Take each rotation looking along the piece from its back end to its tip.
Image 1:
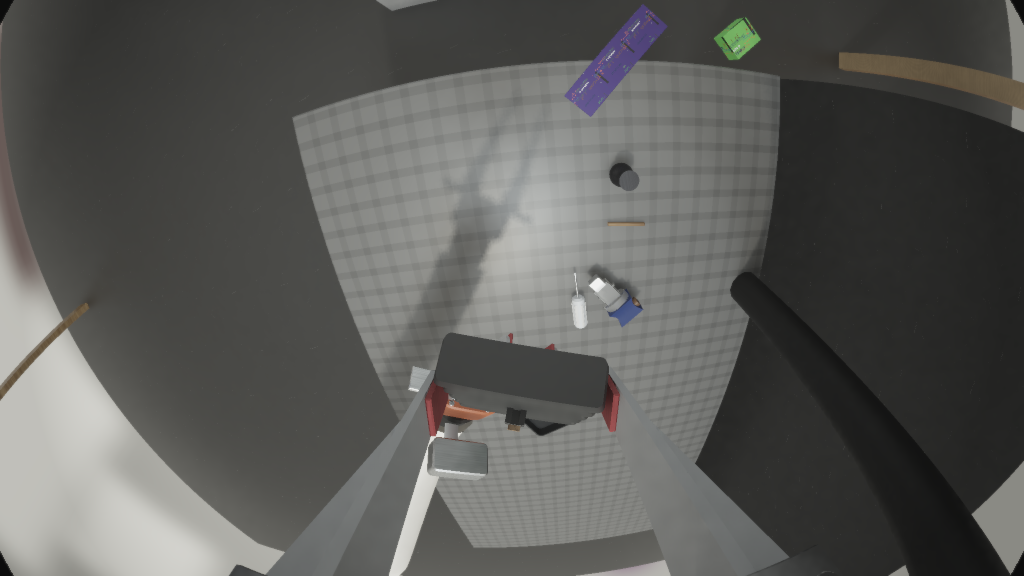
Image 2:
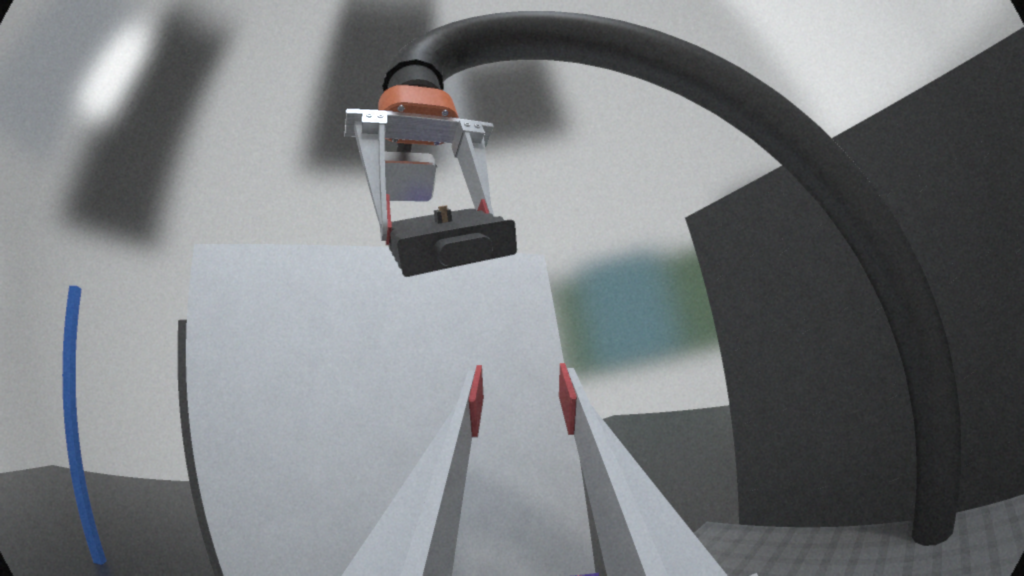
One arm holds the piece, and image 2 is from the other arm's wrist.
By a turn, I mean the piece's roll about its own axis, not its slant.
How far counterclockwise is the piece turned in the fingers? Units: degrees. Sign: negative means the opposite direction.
-11
